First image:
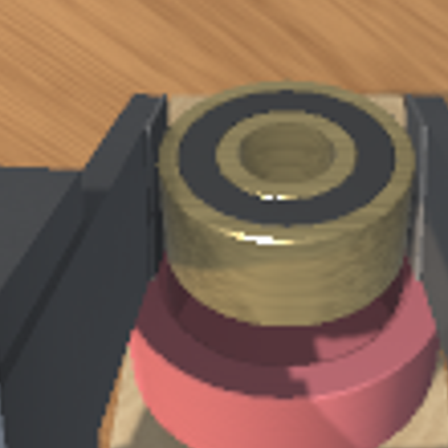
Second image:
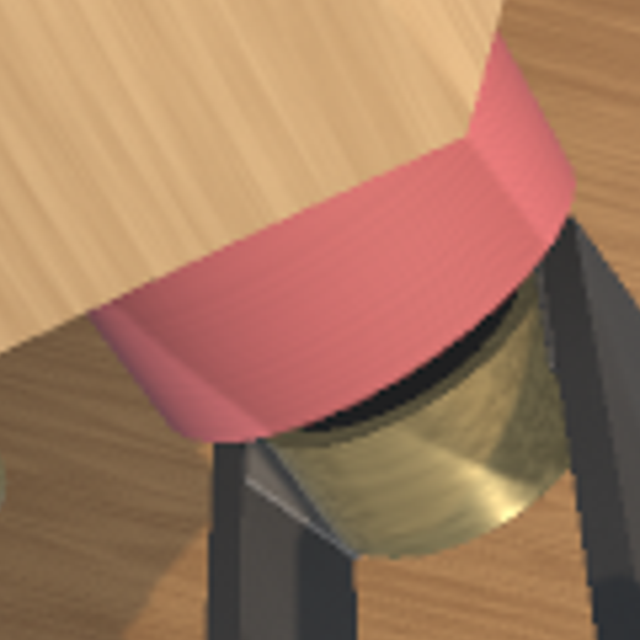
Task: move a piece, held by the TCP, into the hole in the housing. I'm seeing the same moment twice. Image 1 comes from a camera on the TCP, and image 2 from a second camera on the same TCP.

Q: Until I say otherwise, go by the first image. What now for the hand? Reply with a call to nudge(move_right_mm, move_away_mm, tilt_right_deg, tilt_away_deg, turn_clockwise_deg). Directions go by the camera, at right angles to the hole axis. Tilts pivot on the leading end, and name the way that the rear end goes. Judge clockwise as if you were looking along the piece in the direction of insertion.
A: nudge(-0.1, 0.3, 0, 0, 0)
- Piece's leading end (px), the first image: (285, 236)
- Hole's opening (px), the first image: (285, 269)
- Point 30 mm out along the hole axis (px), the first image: (285, 111)
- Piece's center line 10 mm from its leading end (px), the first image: (286, 185)
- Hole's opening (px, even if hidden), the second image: (361, 281)
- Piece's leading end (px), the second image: (394, 336)
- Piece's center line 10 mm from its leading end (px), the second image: (439, 406)
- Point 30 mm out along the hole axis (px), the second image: (493, 486)
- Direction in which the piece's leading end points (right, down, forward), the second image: [-0.47, -0.79, -0.40]
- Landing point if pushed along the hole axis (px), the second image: (359, 283)
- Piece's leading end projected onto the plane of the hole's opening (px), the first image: (285, 270)
